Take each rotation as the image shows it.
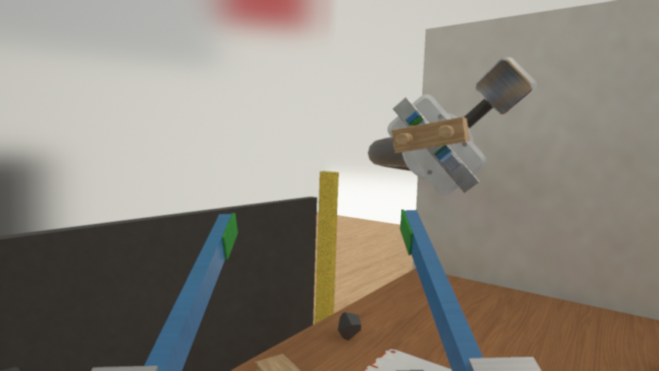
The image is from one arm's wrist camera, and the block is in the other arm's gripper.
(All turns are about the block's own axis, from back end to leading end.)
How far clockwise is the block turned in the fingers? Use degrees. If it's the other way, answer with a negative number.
31
